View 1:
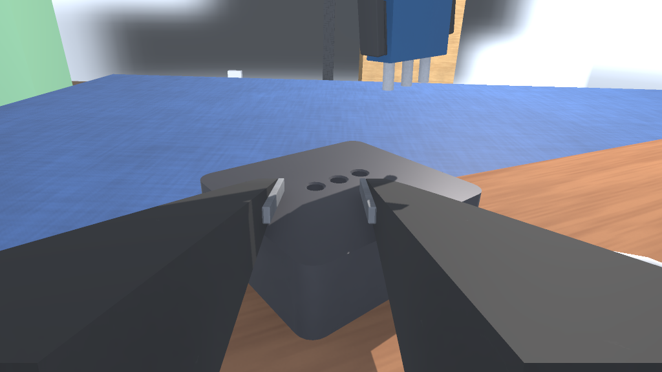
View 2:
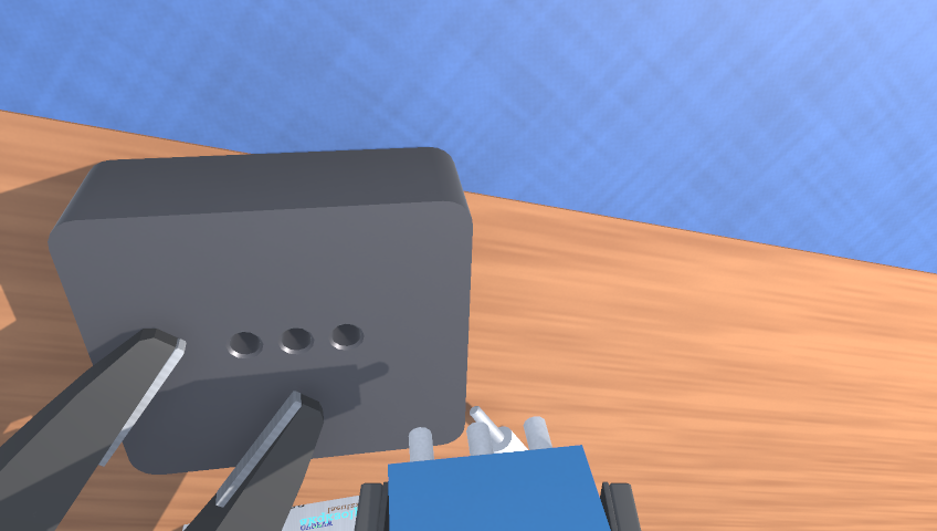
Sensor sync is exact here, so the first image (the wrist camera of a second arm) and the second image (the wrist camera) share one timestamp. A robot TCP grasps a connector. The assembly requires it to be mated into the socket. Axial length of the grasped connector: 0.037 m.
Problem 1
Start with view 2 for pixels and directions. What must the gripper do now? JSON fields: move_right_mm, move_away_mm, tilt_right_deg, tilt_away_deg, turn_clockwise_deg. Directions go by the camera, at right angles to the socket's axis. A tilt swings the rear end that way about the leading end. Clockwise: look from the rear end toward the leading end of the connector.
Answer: {"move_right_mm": -38.6, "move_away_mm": 1.0, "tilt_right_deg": 2, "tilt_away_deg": 1, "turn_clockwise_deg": 2}
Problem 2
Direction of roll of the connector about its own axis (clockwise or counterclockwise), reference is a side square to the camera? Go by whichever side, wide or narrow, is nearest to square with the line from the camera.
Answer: clockwise
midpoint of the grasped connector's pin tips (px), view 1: (406, 85)
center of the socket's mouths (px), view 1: (338, 179)
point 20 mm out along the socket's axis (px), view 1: (340, 132)
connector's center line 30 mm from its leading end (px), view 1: (411, 10)
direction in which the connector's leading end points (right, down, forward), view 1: [0.02, 0.90, 0.43]
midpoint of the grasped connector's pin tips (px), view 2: (477, 429)
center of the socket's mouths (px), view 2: (296, 341)
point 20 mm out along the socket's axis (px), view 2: (291, 401)
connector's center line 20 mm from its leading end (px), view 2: (492, 512)
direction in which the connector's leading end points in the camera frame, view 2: [-0.12, -0.55, 0.82]
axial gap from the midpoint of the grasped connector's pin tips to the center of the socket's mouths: 35 mm
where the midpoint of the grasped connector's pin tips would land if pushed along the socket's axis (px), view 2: (454, 323)
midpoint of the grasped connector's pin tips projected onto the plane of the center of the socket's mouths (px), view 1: (398, 159)
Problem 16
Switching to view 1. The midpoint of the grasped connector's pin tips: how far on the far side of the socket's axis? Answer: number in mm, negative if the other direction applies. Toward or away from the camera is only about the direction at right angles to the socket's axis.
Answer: 29
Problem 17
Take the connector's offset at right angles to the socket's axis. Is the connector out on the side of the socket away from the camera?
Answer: Yes
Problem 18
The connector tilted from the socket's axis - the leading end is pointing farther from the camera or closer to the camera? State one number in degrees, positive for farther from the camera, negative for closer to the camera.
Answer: 1
